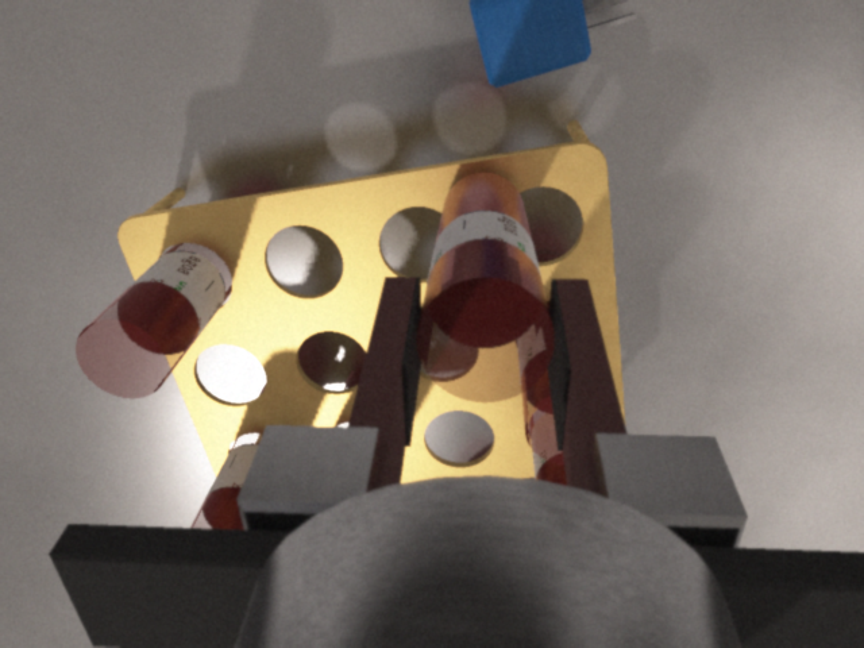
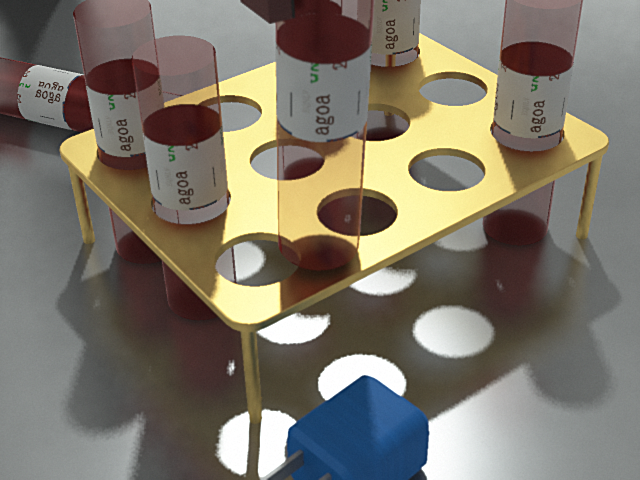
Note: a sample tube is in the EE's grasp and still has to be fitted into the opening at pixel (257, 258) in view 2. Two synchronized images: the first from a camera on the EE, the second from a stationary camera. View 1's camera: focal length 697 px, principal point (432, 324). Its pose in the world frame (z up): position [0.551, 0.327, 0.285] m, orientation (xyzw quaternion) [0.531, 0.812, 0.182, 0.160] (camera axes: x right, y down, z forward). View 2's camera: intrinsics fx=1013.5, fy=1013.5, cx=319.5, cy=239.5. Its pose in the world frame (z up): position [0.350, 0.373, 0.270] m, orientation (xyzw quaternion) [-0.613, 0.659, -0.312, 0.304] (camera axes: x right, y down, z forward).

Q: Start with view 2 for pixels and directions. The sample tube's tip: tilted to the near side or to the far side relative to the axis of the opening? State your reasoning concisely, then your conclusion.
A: If it were straight, the sample tube would be seen about 51° from end-on
It's seen about 47° from end-on
Its rear end leans 51 - 47 = 4° to the near side, so its tip points to the far side
Answer: Far side
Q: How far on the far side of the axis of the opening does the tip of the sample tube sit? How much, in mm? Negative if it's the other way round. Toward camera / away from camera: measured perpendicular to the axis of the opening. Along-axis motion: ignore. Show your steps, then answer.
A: View 2: tip at (318, 243), opening at (257, 258)
View 1: tip at (483, 212), opening at (540, 227)
Let g be the gap along the axis, d the offset away from view 2's camera, and s the offset to the right in view 2
s ≈ 21.3 mm
In view 2 it looks 3.5 mm out along the axis: 0.78 g + 0.63 d - 0.02 s = 3.5
In view 1 it looks -18.2 mm across the axis (right is positive): -0.62 d - 0.78 s = -18.2
Solving: g = 3.0 mm, d = 2.6 mm
Answer: 2.6
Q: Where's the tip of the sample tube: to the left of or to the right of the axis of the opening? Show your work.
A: Tip at (318, 243), opening at (257, 258)
Gap along the axis ≈ 3.2 mm
Pushed straight in, it lands at (318, 251)
Its miss has a component of 61.7 px right
Scale that way ≈ 2.9 px/mm
Offset = 61.7 / 2.9 = 21.3 mm
Answer: Right
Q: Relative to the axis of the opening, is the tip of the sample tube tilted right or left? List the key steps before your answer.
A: Tip at (318, 243)
50 mm back along its center line: (321, 126)
If it were straight, that would be at (315, 119)
The difference has a component of 5.2 px right
At about 3.2 px/mm, that's 5.2 / 3.2 = 1.6 mm
Its rear end leans asin(1.6 / 50) = 2° that way, so its tip points left
Answer: Left
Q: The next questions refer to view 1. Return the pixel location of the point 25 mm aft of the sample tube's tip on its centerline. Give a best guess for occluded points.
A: (483, 231)
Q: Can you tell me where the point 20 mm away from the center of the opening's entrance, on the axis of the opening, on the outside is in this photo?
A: (545, 248)
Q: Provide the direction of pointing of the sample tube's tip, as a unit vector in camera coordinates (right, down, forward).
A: [0.06, -0.39, 0.92]
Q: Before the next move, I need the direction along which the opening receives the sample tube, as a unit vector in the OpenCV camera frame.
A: [0.07, -0.47, 0.88]
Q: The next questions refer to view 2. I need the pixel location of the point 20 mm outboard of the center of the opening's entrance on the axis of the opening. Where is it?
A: (254, 211)
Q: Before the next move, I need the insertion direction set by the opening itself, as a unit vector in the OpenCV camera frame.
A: [0.02, 0.78, 0.62]
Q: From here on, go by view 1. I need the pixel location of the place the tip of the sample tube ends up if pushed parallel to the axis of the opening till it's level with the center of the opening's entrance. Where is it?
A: (483, 209)
